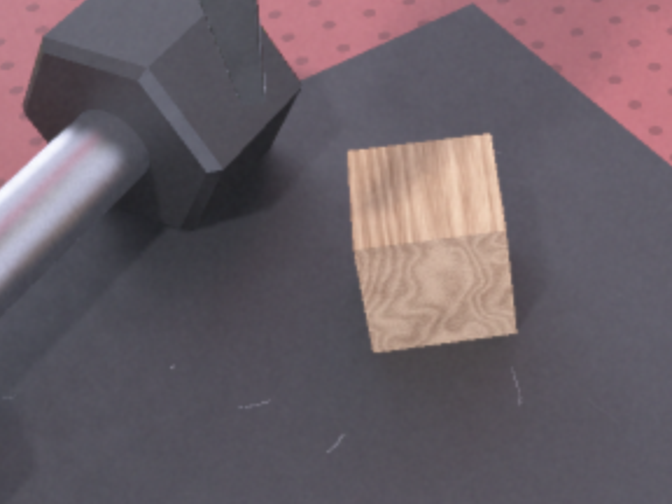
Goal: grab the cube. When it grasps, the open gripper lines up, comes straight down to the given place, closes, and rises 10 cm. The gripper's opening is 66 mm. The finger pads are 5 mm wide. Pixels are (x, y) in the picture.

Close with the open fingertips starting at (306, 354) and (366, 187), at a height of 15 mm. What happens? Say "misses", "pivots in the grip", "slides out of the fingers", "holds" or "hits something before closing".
slides out of the fingers
